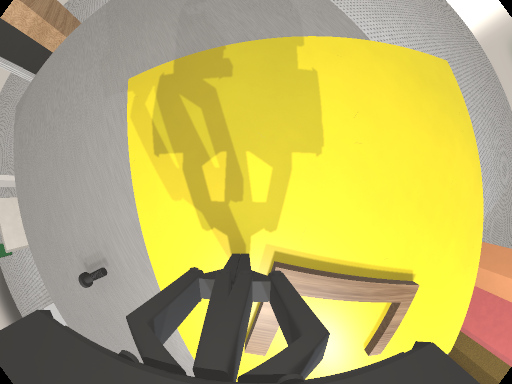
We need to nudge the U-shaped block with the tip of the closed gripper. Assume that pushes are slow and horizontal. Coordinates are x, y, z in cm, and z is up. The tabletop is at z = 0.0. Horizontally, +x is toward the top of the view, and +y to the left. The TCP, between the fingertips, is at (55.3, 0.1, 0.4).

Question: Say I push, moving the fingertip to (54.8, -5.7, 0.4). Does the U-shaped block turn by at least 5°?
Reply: Yes

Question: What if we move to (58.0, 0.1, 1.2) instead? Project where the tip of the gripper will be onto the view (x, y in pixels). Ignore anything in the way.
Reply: (239, 225)
